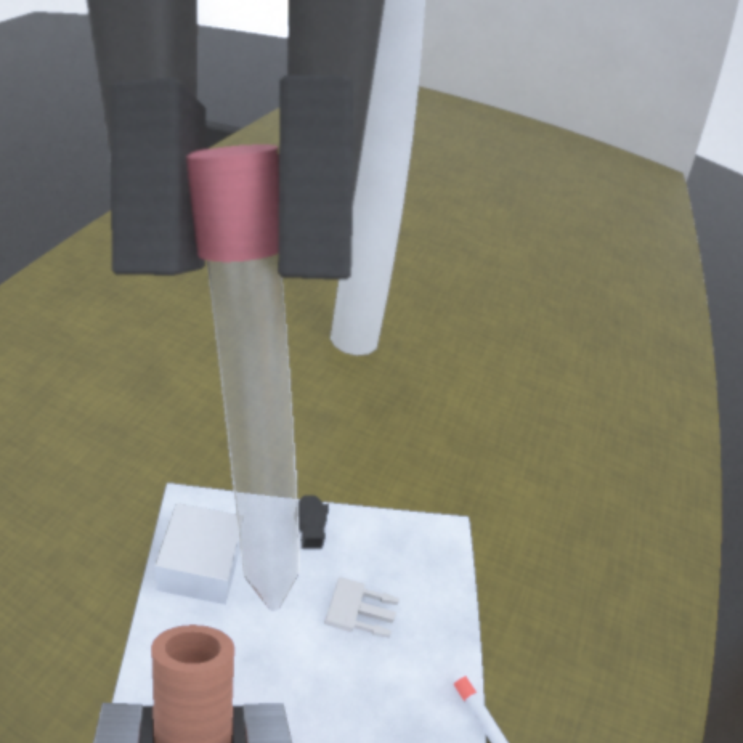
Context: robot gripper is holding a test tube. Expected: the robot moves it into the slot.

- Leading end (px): (274, 606)
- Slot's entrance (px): (192, 647)
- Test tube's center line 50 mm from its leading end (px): (250, 327)
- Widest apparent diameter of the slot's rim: 56 px
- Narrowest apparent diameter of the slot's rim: 32 px
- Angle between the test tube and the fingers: 15 deg
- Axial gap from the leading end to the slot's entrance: 11.1 mm
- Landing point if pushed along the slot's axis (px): (270, 658)
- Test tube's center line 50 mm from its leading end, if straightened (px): (287, 307)
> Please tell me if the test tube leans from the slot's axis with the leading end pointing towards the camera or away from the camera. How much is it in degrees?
Away, 12 deg
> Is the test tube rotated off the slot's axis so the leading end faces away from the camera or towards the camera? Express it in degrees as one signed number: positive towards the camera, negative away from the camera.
-12
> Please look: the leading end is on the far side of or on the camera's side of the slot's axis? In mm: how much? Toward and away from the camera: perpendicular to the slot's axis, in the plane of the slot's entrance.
Camera's side, 2.8 mm
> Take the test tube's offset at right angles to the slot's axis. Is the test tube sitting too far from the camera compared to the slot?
No
